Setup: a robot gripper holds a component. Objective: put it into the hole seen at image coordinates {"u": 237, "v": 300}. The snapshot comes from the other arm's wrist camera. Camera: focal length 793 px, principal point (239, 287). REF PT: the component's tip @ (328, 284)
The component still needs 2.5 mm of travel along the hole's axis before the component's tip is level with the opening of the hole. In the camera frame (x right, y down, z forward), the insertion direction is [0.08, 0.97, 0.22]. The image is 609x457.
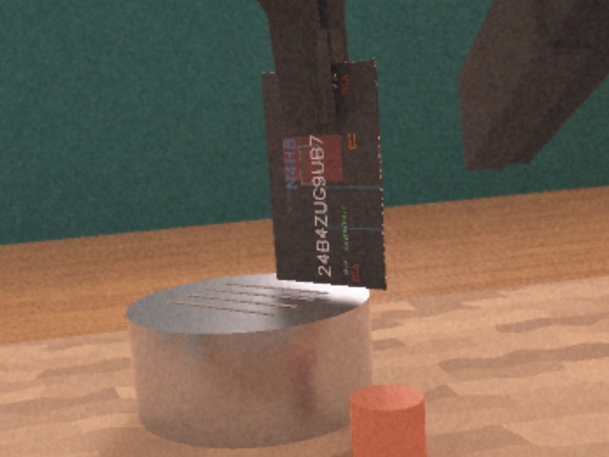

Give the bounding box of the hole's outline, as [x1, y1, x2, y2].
[185, 294, 296, 307]

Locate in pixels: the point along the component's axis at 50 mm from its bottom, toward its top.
(321, 160)

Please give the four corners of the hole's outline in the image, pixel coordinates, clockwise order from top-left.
(185, 295), (190, 294), (296, 306), (291, 307)

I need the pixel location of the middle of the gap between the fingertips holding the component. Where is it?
(319, 122)

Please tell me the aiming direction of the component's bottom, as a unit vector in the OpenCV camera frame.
[0.08, 0.97, 0.22]

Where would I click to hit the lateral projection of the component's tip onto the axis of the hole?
(237, 294)

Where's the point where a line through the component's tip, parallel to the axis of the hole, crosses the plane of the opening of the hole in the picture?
(329, 290)

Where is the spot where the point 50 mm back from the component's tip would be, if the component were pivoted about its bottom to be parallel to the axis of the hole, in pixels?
(321, 160)

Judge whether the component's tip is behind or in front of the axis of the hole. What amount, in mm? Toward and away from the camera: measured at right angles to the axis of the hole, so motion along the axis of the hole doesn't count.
Unclear from this view: somewhere between 0 mm and 13 mm behind. A closer look or another angle would help.

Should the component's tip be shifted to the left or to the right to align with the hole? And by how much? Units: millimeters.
Left, 37 mm

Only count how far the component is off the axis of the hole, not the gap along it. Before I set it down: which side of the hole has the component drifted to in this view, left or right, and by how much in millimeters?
Right, 37 millimeters

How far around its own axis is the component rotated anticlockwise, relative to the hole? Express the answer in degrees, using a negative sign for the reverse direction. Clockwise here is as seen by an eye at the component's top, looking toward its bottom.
-2

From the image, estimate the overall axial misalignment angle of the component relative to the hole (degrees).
0 deg
